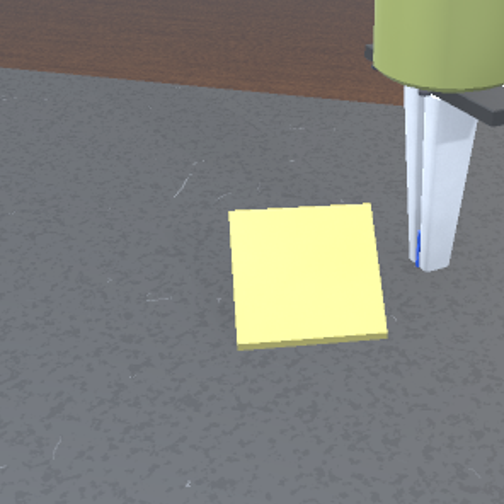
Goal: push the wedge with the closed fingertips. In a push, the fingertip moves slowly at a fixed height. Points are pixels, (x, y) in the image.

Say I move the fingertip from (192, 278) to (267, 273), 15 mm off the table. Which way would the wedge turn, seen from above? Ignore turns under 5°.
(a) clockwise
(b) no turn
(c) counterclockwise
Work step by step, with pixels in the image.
In the image, it goes mostly right.
The center of mass is at (305, 277). Projected to the push's height, it's at (305, 272).
The push's line passes through the center of mass.
Pushing right, through the center of mass, slides it with almost no turn.
Answer: b
